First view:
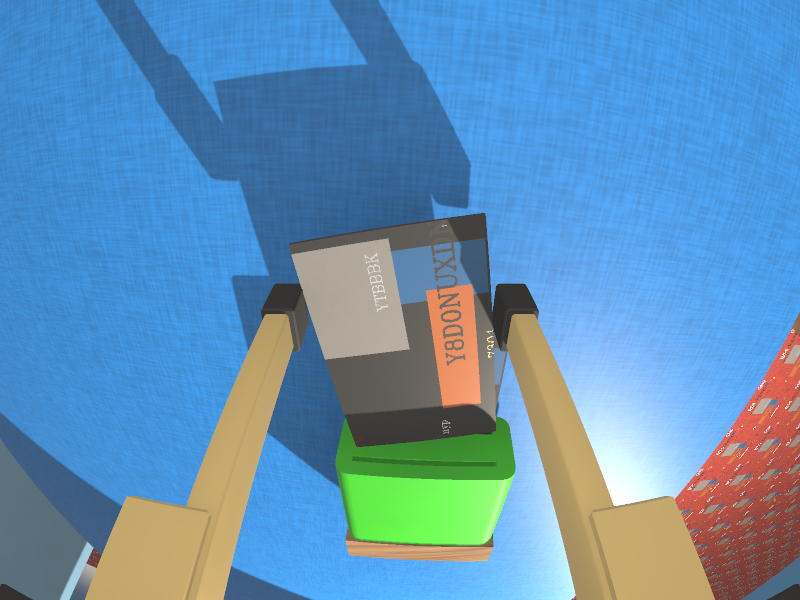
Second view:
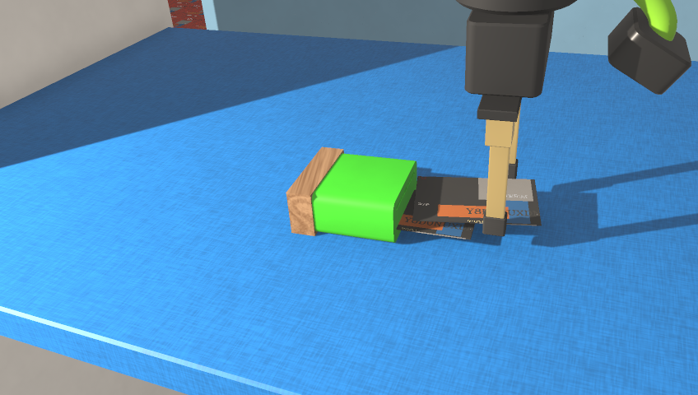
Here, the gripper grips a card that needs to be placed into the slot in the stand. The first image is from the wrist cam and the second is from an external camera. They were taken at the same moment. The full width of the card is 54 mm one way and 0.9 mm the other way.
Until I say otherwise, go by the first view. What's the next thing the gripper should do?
Swing the card's tail end 9.3° right, pivoting on its tip. Turn it 4.0° clockwise, as seen from its tail end. Shift the card 5.9 mm closer to the camera. Then slide it straight in.
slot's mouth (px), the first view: [424, 462]
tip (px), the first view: [425, 440]
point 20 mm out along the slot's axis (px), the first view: [426, 429]
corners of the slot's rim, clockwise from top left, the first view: [353, 455], [495, 461], [495, 466], [353, 460]
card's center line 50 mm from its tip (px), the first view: [405, 336]
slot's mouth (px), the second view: [405, 189]
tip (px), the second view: [415, 197]
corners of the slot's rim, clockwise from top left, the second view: [414, 169], [414, 172], [396, 211], [396, 208]
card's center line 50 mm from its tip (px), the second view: [485, 199]
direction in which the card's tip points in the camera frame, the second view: [-0.98, -0.03, 0.17]
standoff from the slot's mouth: 6.7 mm
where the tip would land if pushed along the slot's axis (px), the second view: [406, 196]
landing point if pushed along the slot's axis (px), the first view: [424, 450]
